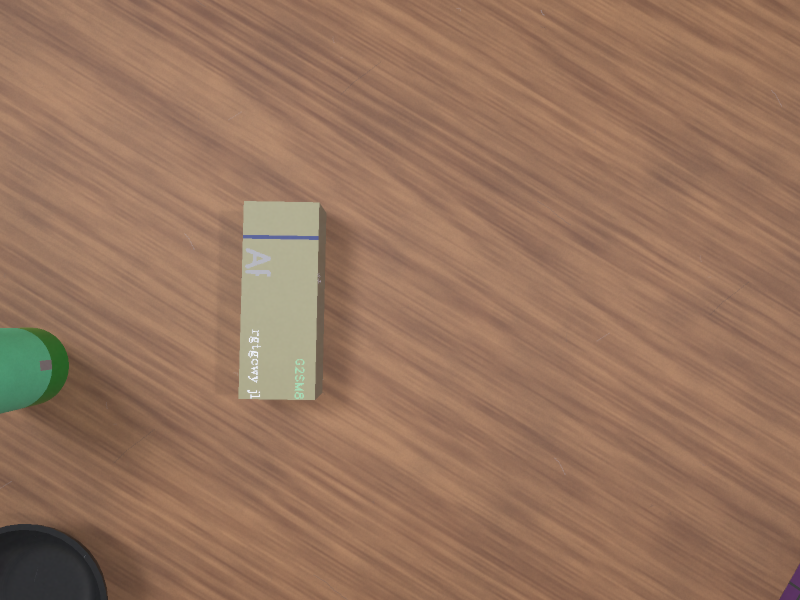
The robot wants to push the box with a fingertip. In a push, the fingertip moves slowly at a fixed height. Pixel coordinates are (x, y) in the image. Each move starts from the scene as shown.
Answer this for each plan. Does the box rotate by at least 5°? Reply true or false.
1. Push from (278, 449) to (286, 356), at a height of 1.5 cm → false
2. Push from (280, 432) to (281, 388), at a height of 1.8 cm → false
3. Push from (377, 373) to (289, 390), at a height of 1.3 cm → true
